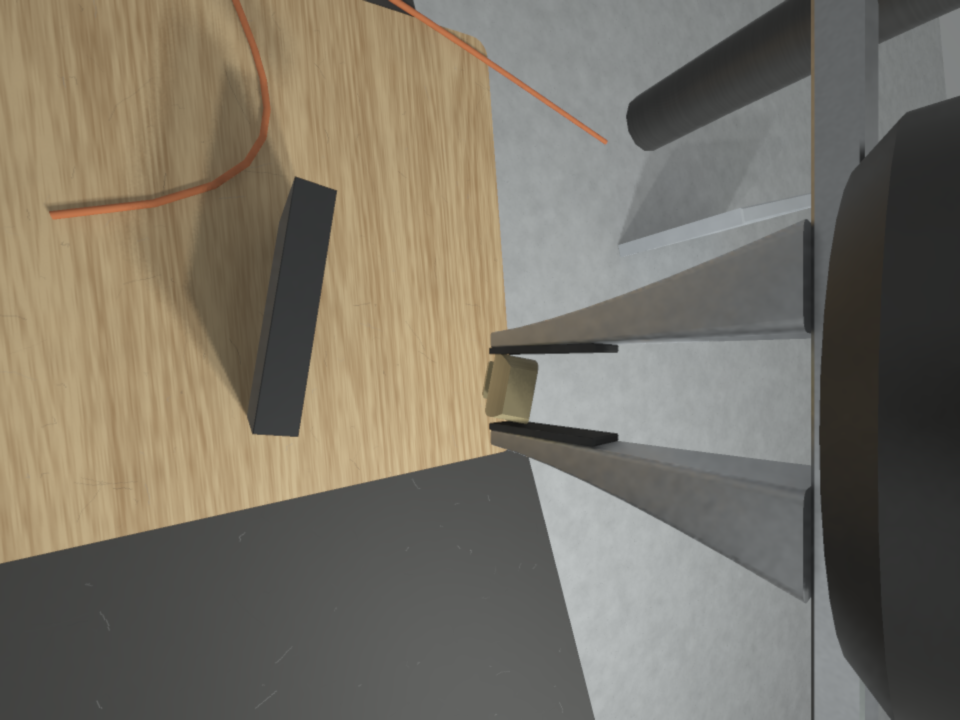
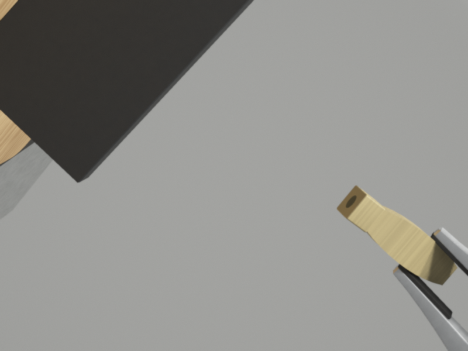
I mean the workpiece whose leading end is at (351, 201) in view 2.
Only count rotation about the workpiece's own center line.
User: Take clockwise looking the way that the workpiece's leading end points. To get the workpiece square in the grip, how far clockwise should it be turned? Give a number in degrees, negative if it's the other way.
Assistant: -11
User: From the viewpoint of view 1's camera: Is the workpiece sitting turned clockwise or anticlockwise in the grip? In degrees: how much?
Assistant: 11° clockwise
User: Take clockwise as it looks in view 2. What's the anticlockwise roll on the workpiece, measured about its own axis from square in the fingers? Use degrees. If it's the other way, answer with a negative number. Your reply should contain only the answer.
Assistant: +11
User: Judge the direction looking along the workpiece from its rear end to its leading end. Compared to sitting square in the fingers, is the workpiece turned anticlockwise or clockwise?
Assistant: clockwise
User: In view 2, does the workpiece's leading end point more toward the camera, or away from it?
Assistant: toward
